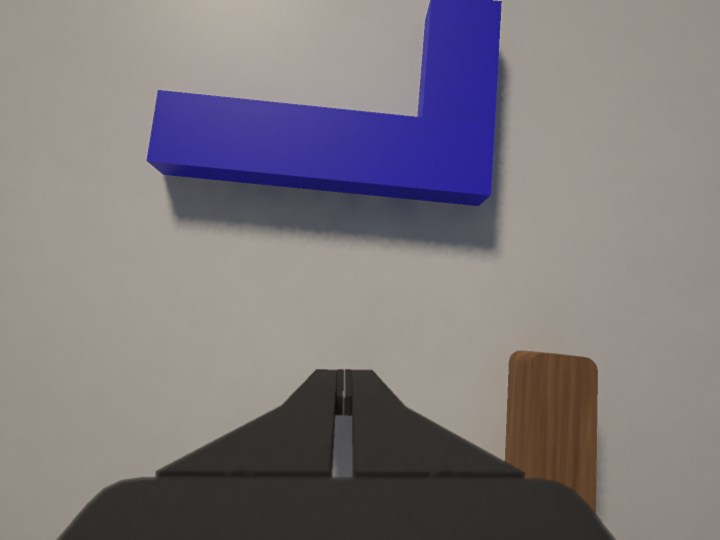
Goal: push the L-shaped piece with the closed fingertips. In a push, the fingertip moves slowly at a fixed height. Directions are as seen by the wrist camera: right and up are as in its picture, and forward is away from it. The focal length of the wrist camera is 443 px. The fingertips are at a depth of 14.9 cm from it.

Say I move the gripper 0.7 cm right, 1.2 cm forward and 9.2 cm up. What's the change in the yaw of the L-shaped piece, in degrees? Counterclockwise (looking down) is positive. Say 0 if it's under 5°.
0

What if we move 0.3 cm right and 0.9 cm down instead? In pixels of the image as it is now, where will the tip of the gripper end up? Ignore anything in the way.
(354, 404)

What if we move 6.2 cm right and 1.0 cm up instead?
(528, 348)
